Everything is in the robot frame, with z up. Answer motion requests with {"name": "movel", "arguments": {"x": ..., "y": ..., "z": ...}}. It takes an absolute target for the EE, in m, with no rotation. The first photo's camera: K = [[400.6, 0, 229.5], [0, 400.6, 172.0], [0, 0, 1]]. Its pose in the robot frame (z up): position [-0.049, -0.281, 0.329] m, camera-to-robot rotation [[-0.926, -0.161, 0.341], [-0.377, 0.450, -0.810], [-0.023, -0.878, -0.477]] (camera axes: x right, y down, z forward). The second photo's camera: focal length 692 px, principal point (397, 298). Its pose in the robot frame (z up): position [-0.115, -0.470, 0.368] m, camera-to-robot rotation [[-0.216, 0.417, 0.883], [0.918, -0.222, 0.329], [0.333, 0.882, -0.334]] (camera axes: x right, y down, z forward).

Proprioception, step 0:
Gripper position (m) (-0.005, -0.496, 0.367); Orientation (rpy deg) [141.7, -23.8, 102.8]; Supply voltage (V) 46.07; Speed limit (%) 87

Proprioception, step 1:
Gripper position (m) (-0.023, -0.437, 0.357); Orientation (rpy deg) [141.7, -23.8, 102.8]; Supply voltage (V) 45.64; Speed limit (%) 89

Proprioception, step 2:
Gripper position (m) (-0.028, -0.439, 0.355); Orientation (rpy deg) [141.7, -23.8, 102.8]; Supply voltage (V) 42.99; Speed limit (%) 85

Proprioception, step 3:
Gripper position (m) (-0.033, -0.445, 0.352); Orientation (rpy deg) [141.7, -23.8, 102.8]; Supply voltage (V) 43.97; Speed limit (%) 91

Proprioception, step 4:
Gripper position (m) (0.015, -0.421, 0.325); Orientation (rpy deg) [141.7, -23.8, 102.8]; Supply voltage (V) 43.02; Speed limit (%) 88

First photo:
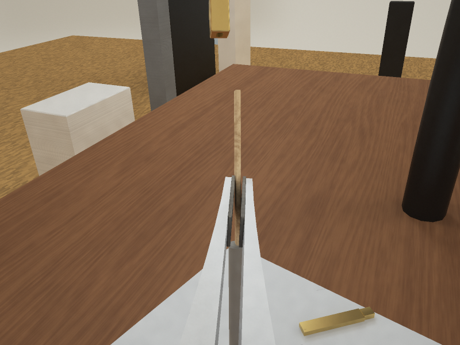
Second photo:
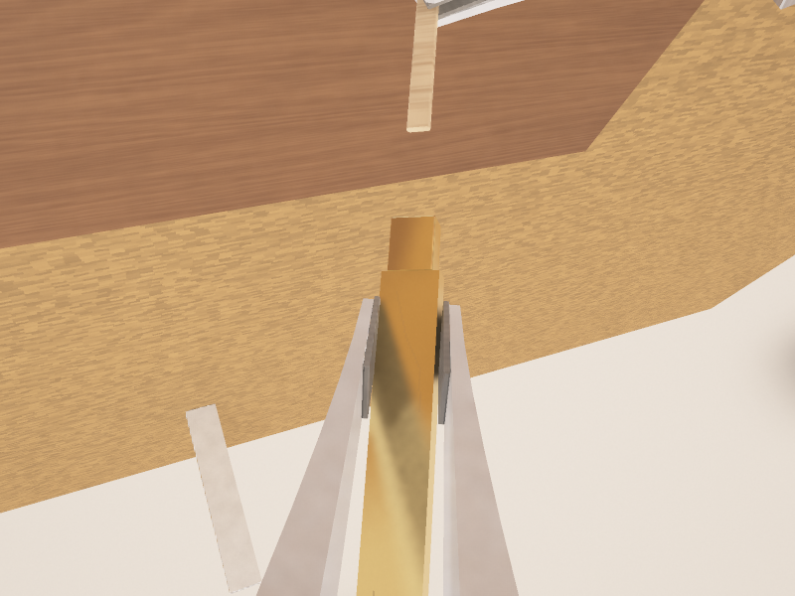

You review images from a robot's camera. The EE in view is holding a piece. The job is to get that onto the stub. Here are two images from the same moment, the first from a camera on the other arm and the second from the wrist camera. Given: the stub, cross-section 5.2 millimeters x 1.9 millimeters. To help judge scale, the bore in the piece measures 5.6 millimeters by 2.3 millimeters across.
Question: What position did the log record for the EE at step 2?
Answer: (-0.028, -0.439, 0.355)

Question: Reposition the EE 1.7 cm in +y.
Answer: {"name": "movel", "arguments": {"x": 0.015, "y": -0.404, "z": 0.325}}
